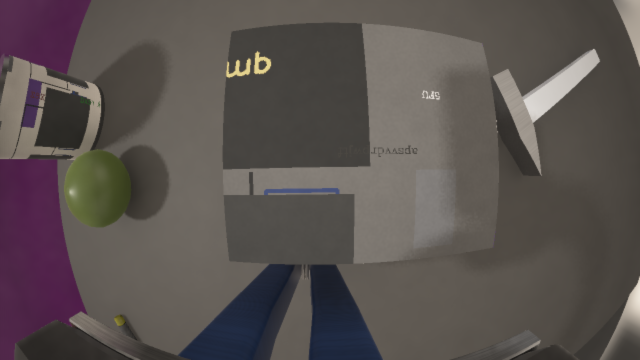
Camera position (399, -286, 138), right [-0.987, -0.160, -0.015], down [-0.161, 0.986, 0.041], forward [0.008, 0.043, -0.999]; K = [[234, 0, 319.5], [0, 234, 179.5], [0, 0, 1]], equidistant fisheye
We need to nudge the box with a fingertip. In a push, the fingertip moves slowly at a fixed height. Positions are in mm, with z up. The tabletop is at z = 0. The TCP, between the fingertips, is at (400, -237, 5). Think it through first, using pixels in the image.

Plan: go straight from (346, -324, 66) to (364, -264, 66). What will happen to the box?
Center of mass: (351, 151)
Path: (478, 94) to (414, 252)
Looking along the push, its line passes 33 mm left of the center of mass.
Pushing on the left turns it clockwise.
Answer: It slides, and turns clockwise by about 20° (seen from above).
